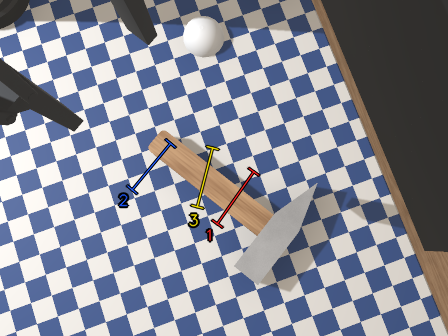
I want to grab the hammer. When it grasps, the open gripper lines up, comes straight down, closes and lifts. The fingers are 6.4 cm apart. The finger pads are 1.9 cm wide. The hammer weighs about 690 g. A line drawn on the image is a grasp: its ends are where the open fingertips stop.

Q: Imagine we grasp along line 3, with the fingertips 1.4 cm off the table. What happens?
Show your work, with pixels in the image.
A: Open fingertips: (197, 206) and (212, 148)
Way in: clear.
The fingers overlap it by 0.8 cm from their tips.
Width at the pads: 3.7 cm
Once gripped, the pads press on it about 20° from head-on.
Weight: about 690 g
Center of mass: (269, 233), 8.9 cm horizontally from the middle of where it's gripped
That's more twist than the pads can resist.
Answer: It swings in the fingers, since they grip too far from its center of mass.
